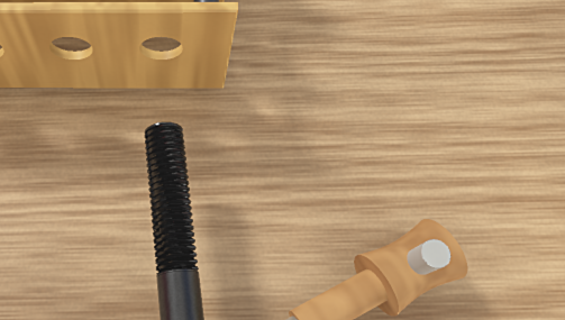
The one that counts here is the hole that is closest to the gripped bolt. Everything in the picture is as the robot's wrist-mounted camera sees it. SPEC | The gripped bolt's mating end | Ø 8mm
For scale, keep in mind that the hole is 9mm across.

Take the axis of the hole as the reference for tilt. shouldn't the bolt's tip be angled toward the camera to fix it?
yes

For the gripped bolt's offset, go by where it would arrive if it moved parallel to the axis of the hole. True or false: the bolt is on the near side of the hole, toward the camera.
False

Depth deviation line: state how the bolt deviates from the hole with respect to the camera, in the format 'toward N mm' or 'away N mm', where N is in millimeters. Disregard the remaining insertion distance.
away 1.9 mm

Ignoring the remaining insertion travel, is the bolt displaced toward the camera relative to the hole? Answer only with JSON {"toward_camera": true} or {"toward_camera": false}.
{"toward_camera": false}

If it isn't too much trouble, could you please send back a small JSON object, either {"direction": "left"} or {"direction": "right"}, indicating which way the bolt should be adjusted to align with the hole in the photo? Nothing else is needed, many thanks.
{"direction": "left"}

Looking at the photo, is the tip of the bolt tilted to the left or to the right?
To the left.

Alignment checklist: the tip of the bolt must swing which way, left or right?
right
